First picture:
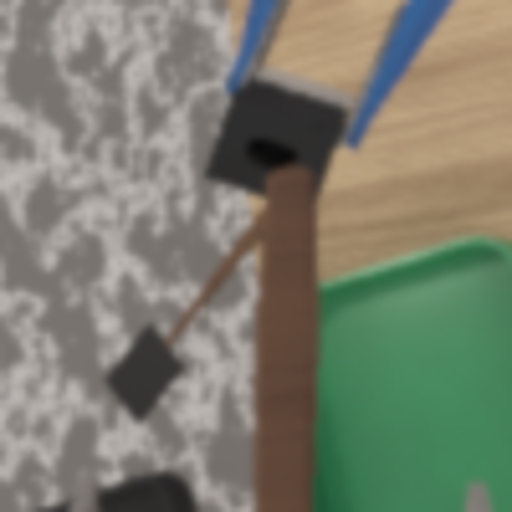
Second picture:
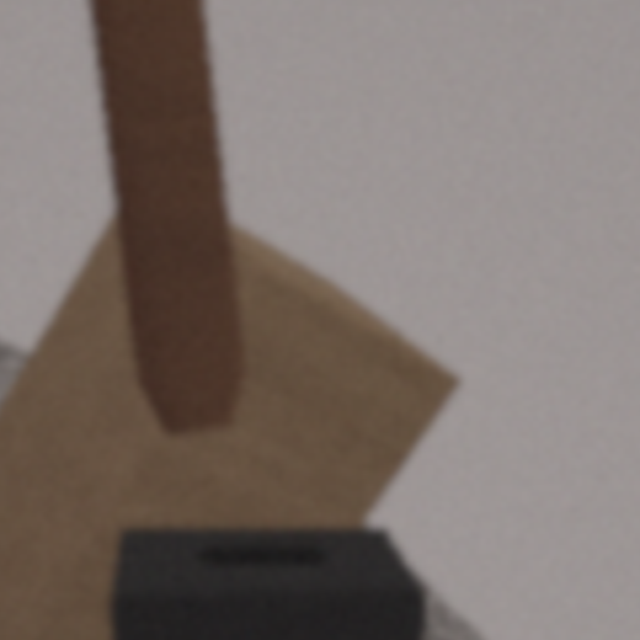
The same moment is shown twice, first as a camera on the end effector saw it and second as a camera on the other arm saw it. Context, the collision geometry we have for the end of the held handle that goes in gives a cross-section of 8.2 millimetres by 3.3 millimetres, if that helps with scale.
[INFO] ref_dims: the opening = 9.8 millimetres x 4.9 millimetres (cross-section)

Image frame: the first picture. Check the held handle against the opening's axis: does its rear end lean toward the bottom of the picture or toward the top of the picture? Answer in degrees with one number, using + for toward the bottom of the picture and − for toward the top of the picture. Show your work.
Leading end at (291, 172)
50 mm back along its center line: (288, 292)
If it were straight, that would be at (259, 235)
The difference has a component of 58.2 px toward the bottom of the picture
At about 7.36 px/mm, that's 58.2 / 7.36 = 7.9 mm
Its rear end leans asin(7.9 / 50) = 9° that way, so its leading end points toward the top of the picture
Answer: +9
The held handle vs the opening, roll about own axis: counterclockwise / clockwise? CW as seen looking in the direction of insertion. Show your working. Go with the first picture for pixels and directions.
Across its leading end, its midline runs from (277, 173) to (305, 171)
Matched to the opening, that would run from (278, 168) to (304, 176)
So it's rolled about 24° counterclockwise
Answer: counterclockwise
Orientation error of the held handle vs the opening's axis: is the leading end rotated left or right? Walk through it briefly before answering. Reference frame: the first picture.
Leading end at (291, 172)
50 mm back along its center line: (288, 292)
If it were straight, that would be at (259, 235)
The difference has a component of 28.2 px right
At about 7.51 px/mm, that's 28.2 / 7.51 = 3.8 mm
Its rear end leans asin(3.8 / 50) = 4° that way, so its leading end points left
Answer: left
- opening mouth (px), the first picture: (271, 155)
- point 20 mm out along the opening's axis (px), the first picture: (259, 173)
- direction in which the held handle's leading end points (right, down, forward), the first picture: [-0.01, -0.30, 0.95]
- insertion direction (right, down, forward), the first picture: [0.07, -0.14, 0.99]
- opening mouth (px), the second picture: (262, 555)
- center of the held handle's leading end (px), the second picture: (199, 430)
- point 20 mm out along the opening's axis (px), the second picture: (267, 274)
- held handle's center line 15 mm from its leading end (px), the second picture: (173, 213)
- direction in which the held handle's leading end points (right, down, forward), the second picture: [0.11, 0.98, 0.14]
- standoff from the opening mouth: 9.1 mm
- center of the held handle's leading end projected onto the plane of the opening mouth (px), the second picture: (198, 554)
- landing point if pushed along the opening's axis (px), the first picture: (295, 164)
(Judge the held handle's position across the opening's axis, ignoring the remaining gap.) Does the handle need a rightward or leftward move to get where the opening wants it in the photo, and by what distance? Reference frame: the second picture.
Rightward, 4.6 mm
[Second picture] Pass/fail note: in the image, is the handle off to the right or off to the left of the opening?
Off to the left
